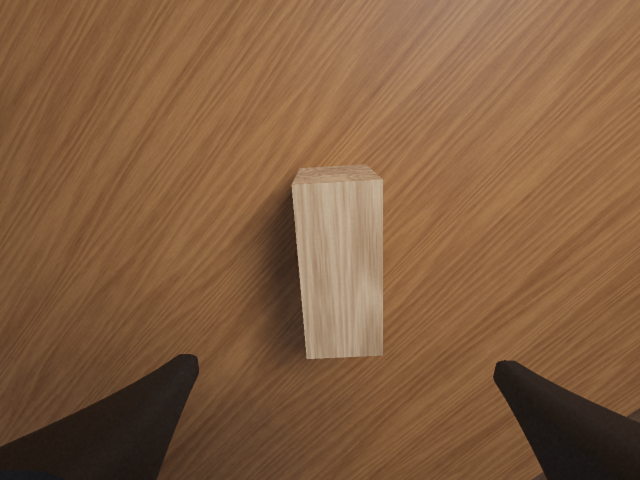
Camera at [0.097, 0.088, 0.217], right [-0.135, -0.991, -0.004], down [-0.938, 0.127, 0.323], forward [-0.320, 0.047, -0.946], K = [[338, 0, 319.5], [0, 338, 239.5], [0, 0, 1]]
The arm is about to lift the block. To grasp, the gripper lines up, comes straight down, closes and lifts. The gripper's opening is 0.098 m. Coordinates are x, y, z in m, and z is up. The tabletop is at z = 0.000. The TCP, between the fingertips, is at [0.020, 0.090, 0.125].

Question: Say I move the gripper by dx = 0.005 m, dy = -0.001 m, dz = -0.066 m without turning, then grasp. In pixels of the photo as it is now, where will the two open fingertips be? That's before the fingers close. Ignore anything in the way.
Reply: [242, 269] and [434, 273]

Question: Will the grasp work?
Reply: Yes.

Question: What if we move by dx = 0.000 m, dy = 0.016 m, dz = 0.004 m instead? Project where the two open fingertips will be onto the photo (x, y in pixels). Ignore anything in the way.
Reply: [144, 378] and [448, 384]

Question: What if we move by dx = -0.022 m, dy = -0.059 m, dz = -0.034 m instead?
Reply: [367, 338] and [591, 343]

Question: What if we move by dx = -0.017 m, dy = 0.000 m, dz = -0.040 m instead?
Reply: [237, 336] and [451, 340]

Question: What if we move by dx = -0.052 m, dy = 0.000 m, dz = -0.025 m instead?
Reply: [246, 422] and [464, 426]

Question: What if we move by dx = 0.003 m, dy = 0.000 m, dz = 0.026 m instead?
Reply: [160, 424] and [544, 432]

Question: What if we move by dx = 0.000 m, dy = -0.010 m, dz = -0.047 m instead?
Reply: [255, 294] and [468, 298]

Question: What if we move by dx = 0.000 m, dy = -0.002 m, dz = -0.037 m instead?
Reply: [233, 306] and [458, 311]
